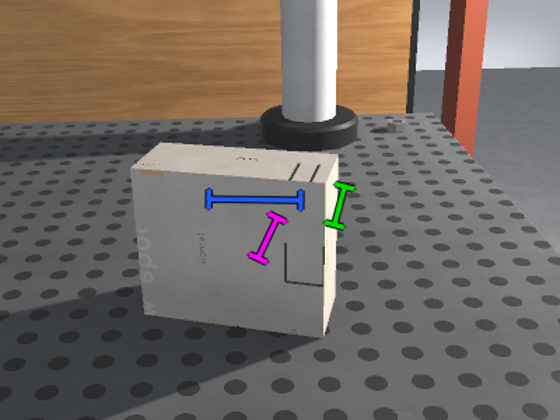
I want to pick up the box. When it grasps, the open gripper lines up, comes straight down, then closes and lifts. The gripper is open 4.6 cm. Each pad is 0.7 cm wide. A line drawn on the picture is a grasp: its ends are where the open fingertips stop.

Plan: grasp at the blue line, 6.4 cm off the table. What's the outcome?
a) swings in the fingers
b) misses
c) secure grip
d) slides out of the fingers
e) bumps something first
e
